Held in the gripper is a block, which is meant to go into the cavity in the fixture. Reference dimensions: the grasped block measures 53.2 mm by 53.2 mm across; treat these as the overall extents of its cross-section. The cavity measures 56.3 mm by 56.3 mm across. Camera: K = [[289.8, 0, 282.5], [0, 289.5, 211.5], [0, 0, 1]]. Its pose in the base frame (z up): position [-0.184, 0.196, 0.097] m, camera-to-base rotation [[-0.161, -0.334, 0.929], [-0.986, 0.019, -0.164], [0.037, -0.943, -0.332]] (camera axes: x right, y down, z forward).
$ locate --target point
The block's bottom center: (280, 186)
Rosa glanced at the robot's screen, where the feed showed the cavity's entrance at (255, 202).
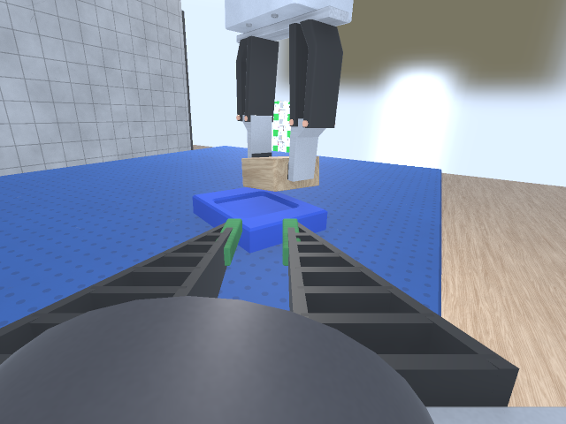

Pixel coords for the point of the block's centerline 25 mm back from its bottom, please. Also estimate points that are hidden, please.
(279, 159)

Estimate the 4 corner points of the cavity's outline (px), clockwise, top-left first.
(211, 199), (263, 191), (299, 205), (244, 218)

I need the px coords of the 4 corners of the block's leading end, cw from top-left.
(241, 186), (285, 181), (320, 185), (275, 191)

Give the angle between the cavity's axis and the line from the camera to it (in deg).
72°

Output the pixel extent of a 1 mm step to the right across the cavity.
1.1

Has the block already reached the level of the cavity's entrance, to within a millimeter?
No

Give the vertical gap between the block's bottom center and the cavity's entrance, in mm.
11.2 mm

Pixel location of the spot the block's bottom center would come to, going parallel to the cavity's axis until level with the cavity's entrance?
(280, 197)

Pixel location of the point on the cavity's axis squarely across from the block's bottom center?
(255, 190)

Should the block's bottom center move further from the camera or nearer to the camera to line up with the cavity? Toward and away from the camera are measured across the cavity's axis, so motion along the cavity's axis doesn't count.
Nearer

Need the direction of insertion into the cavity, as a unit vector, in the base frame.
[0.00, 0.00, -1.00]

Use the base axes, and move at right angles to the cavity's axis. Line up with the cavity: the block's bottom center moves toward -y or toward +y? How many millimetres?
+y, 25.1 mm

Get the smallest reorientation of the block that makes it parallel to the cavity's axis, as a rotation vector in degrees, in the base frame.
[3, -8, 0]

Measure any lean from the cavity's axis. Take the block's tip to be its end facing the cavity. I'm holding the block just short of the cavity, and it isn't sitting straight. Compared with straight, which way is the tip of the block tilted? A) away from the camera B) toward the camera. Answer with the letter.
B

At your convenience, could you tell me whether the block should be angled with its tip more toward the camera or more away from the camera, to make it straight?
Away

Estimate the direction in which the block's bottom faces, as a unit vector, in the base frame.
[-0.13, -0.05, -0.99]

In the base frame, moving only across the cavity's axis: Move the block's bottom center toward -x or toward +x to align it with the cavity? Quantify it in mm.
Unclear from this view: probably between 22.0 mm -x and 10.0 mm -x. I'd look again from closer, or from another side.

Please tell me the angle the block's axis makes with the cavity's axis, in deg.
8°
